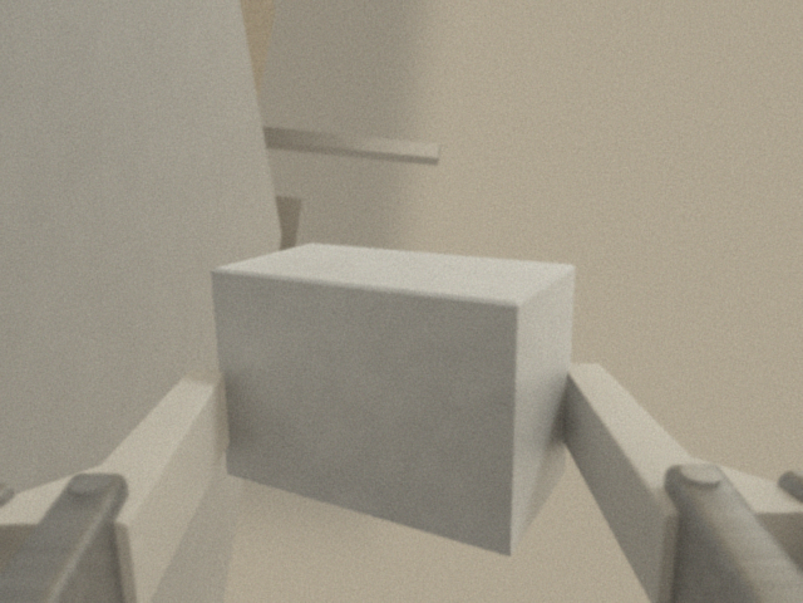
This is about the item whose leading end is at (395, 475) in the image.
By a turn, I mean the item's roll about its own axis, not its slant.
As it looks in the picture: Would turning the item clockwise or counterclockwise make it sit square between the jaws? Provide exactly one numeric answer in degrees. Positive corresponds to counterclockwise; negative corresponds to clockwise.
+29
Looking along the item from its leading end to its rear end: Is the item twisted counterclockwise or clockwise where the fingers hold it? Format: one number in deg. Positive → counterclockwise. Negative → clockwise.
+29
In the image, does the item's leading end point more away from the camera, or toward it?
Away
